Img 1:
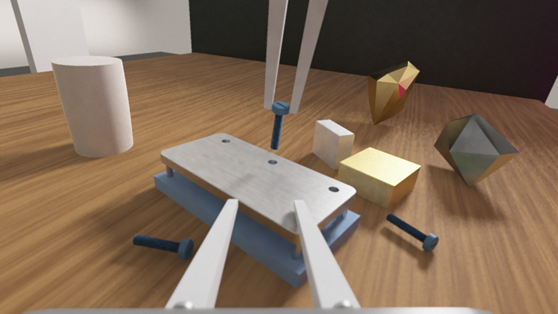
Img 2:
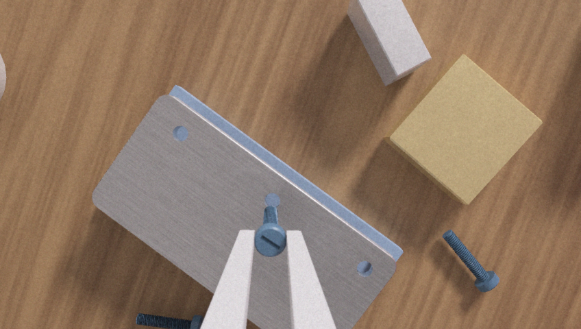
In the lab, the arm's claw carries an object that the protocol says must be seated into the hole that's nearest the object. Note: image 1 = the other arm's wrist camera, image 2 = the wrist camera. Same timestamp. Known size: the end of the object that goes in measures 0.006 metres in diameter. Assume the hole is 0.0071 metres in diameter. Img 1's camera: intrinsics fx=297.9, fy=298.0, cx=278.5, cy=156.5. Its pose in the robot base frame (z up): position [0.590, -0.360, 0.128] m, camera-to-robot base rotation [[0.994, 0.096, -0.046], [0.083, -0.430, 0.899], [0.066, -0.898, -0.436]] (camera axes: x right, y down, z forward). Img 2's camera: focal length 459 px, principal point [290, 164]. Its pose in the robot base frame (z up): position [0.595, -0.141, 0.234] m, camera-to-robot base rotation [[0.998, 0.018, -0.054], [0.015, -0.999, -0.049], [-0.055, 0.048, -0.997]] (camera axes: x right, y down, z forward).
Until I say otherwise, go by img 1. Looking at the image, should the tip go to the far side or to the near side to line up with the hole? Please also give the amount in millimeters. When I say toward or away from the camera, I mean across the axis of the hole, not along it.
Far side, 3.0 mm
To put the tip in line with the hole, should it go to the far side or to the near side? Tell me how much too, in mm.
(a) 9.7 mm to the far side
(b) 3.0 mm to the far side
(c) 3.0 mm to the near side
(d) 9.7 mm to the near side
b
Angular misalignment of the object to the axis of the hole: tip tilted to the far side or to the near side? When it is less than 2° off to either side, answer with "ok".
Far side
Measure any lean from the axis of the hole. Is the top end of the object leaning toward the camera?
Yes
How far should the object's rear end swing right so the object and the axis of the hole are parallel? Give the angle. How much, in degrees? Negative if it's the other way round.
-5
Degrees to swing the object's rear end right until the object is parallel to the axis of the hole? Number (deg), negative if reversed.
-5
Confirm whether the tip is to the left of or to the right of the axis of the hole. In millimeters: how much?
Right, 0.5 mm
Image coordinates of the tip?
[274, 147]
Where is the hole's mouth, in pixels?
[272, 162]
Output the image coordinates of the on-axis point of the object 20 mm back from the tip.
[278, 123]
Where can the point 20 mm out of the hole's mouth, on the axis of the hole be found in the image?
[274, 136]
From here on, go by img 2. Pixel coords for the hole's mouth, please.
[272, 201]
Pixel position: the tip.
[270, 211]
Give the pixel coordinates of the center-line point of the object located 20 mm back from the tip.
[270, 229]
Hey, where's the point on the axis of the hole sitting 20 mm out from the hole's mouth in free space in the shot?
[267, 207]
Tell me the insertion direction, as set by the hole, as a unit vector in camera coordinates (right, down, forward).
[0.06, -0.05, 1.00]
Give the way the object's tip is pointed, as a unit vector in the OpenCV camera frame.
[-0.04, -0.22, 0.97]
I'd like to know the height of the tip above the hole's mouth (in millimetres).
12.8 mm
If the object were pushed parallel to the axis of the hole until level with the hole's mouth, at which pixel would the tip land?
[273, 207]
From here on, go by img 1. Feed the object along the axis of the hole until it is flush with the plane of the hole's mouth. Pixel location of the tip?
[273, 164]
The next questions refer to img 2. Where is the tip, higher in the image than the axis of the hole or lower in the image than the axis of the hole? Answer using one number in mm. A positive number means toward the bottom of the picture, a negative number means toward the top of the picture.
2.9
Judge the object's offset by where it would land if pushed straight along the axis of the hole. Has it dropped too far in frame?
Yes
